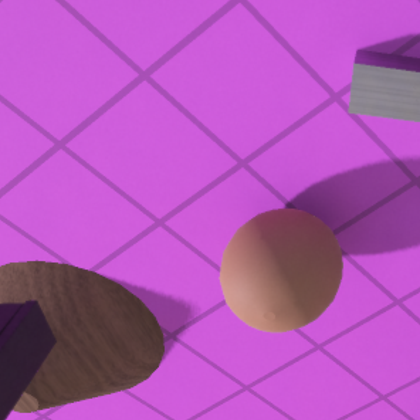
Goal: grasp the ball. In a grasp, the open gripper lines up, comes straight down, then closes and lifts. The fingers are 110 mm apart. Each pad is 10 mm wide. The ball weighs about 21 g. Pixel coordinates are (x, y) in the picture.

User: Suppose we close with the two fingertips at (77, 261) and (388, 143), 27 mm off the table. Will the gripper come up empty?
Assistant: Yes.
